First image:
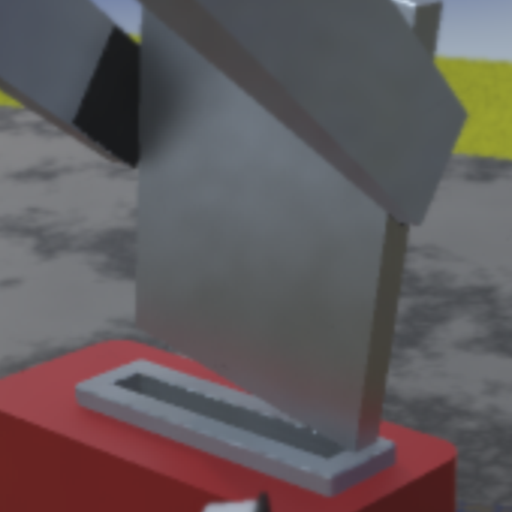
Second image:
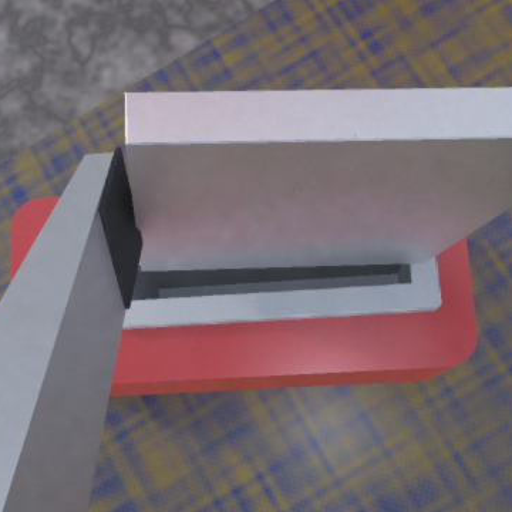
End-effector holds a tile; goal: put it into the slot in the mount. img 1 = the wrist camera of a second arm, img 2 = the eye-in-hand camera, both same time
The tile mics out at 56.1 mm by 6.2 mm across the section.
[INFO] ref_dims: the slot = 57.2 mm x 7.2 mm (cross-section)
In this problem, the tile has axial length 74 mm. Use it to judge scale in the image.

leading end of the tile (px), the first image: (251, 382)
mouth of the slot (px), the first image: (226, 412)
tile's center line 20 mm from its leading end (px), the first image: (259, 281)
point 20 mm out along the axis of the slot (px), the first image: (217, 306)
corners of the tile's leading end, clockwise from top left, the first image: (135, 327), (159, 318), (377, 442), (354, 454)
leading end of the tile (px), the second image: (283, 252)
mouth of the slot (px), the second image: (267, 274)
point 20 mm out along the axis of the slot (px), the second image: (258, 254)
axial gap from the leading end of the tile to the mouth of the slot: 6 mm
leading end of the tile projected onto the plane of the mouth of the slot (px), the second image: (285, 257)
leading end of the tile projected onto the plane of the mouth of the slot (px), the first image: (253, 411)
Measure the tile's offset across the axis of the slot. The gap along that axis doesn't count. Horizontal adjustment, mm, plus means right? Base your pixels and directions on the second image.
-4 mm
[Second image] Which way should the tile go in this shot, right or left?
It should go left.
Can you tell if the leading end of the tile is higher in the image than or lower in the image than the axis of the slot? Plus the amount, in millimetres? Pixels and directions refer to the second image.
3 mm higher
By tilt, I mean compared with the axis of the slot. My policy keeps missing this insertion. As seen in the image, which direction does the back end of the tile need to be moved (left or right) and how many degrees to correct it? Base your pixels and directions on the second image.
Left, 11 degrees
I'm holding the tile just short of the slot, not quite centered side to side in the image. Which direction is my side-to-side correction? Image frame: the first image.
Leftward.
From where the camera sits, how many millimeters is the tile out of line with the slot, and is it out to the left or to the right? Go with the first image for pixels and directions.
5 mm, to the right
